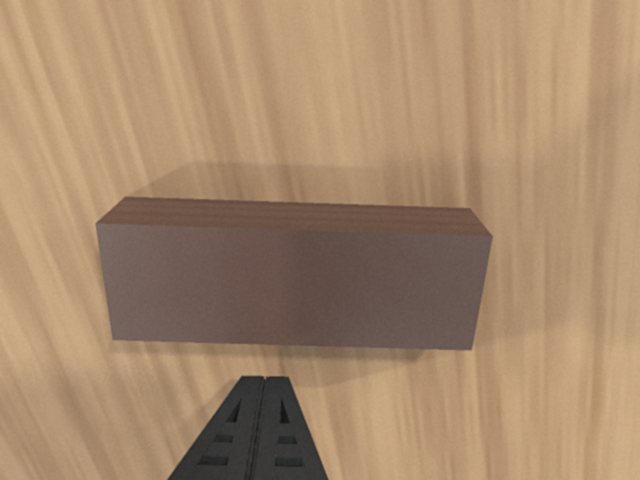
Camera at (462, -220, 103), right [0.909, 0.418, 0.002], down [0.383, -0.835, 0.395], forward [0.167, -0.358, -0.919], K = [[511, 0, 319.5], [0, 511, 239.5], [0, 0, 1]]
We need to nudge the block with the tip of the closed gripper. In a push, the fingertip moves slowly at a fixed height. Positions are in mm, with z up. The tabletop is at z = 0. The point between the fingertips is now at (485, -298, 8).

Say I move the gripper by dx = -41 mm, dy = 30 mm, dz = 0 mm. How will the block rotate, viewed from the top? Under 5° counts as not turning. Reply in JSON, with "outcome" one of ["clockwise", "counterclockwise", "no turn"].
{"outcome": "clockwise"}

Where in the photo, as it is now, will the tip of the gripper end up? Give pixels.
(131, 223)

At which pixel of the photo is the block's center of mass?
(295, 272)

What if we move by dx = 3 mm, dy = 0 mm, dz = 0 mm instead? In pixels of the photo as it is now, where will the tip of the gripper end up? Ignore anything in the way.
(276, 404)
